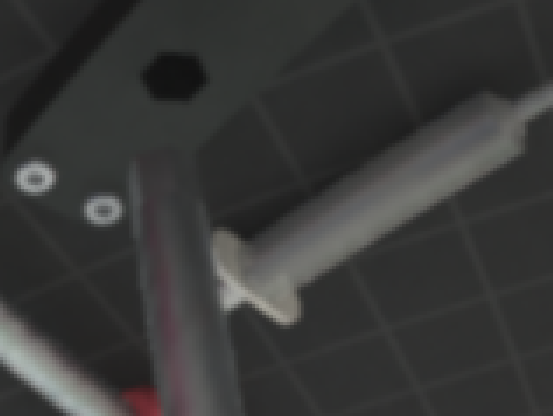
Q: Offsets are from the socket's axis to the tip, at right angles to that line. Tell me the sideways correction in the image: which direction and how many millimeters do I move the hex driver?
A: Right, 3.0 mm

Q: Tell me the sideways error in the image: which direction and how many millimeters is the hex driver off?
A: Left, 3.0 mm

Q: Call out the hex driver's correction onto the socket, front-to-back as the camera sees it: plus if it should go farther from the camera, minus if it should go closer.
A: -3.5 mm

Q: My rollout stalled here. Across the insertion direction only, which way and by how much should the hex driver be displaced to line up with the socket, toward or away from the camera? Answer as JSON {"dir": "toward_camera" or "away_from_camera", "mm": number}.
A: {"dir": "toward_camera", "mm": 3.5}

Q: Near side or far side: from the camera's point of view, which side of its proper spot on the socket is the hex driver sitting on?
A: Far side

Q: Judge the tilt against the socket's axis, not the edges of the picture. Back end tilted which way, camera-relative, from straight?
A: Away from the camera.

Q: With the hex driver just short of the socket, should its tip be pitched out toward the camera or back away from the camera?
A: Back away from the camera

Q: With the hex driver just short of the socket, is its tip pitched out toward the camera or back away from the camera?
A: Out toward the camera

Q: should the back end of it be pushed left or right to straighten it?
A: left
